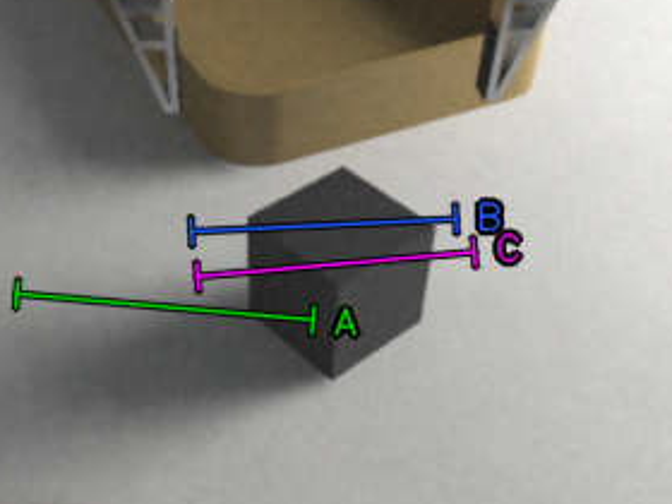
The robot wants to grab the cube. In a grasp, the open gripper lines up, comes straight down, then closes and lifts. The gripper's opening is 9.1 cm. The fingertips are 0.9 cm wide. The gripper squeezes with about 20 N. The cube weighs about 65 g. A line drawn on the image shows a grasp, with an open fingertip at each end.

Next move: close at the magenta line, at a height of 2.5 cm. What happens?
It's held firmly, and lifts cleanly.
